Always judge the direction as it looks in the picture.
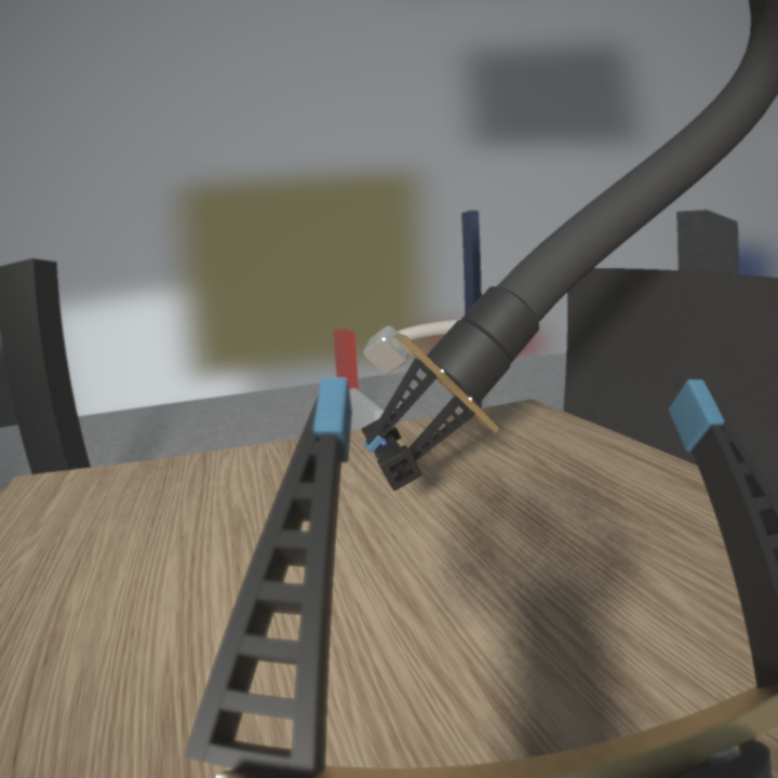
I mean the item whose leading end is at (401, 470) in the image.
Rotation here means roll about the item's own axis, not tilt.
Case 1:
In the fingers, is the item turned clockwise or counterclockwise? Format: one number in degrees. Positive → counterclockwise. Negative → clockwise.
-21
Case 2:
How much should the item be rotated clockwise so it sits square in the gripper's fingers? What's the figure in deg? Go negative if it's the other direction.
-21
